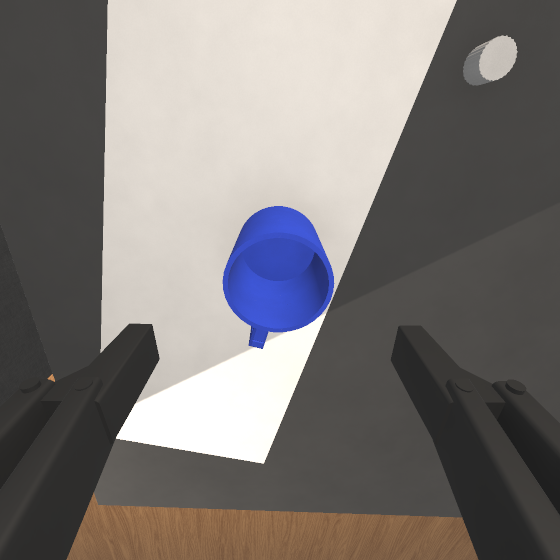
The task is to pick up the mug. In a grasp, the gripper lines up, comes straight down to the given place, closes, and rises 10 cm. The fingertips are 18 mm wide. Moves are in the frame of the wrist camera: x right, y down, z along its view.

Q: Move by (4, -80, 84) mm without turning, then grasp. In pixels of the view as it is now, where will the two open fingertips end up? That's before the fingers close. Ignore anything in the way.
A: (213, 202) and (351, 204)

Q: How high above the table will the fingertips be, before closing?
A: 48 mm

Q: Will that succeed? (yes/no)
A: no

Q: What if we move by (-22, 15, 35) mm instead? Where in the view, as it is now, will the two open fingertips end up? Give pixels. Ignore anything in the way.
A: (143, 356) and (326, 357)

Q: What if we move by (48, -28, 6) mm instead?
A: (274, 274) and (498, 276)
